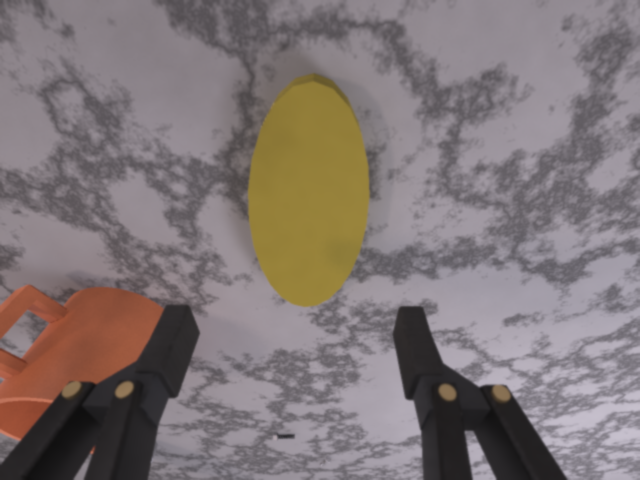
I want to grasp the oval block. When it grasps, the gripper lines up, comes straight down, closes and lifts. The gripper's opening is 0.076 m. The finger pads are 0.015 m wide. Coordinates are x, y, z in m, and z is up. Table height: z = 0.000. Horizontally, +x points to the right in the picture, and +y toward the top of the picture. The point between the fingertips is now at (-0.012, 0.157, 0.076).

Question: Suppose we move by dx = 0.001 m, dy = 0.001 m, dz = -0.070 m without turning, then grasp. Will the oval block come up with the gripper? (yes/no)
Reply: yes
